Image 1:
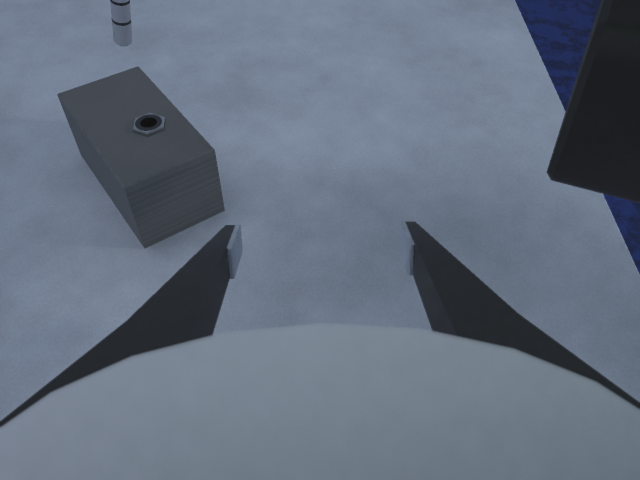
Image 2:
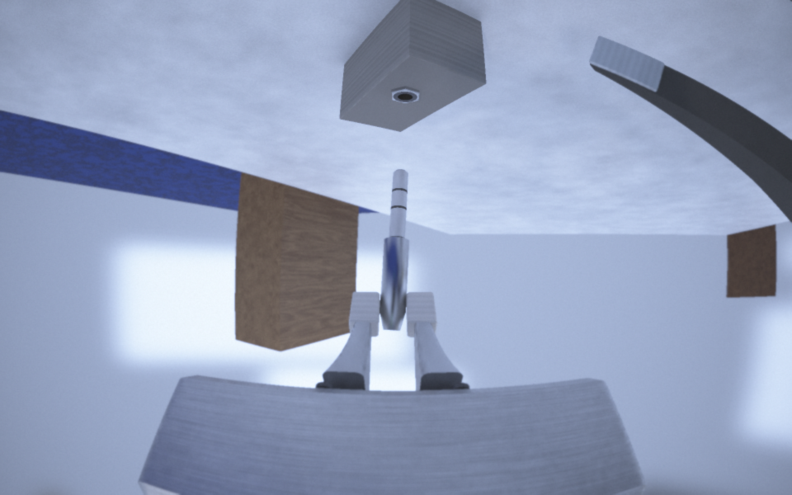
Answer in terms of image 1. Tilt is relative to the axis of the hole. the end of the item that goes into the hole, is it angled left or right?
left

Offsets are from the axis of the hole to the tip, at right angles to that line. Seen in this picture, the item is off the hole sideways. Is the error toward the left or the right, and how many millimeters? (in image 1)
Toward the left, 1 mm

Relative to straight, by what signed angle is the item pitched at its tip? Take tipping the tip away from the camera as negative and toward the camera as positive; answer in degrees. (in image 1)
-7°

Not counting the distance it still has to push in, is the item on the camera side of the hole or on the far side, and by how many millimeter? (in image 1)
On the far side, 3 mm.

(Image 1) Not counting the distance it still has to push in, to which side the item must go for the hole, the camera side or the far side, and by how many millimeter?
To the camera side, 3 mm.

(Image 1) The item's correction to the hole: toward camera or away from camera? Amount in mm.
Toward camera, 3 mm.
